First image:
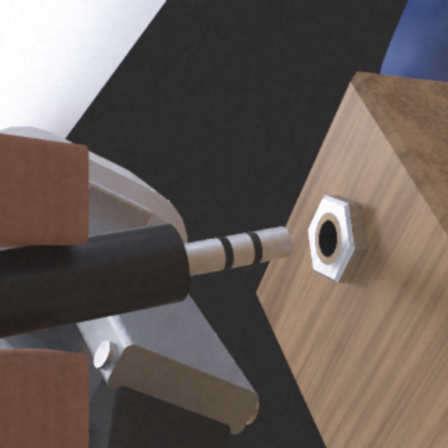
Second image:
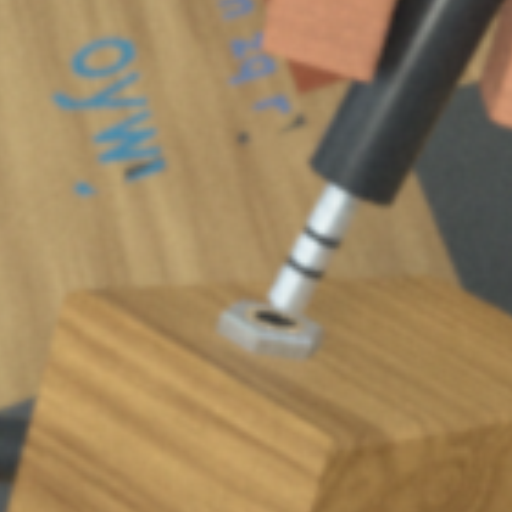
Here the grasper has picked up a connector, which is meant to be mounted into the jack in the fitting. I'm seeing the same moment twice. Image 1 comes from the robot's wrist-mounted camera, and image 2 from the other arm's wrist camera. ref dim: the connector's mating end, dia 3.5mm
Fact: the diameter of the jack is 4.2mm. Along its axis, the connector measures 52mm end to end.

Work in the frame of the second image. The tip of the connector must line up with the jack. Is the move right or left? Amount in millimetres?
0.4 mm left
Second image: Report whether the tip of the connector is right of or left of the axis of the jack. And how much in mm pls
0.4 mm right
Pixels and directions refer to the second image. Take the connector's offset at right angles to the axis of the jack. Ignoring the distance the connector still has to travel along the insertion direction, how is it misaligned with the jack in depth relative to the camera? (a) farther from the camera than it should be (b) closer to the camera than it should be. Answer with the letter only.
b
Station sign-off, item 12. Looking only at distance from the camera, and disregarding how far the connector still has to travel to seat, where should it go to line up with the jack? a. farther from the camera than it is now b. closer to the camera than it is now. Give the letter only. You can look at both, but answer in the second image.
a
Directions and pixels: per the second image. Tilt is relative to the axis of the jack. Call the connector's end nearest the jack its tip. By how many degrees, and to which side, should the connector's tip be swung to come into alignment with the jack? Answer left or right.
11 degrees, right
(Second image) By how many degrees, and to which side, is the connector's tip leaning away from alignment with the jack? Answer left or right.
11 degrees, left
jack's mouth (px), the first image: [328, 238]
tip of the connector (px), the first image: [288, 241]
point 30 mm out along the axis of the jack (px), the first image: [60, 230]
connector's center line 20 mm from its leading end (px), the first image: [119, 272]
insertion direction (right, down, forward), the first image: [0.86, 0.00, 0.52]
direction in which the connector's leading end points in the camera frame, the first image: [0.85, -0.19, 0.49]
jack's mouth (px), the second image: [275, 319]
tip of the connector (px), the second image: [283, 307]
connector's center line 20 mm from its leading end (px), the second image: [380, 128]
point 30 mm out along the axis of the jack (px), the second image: [360, 30]
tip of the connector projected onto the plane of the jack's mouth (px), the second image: [276, 333]
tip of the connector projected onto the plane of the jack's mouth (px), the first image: [310, 241]
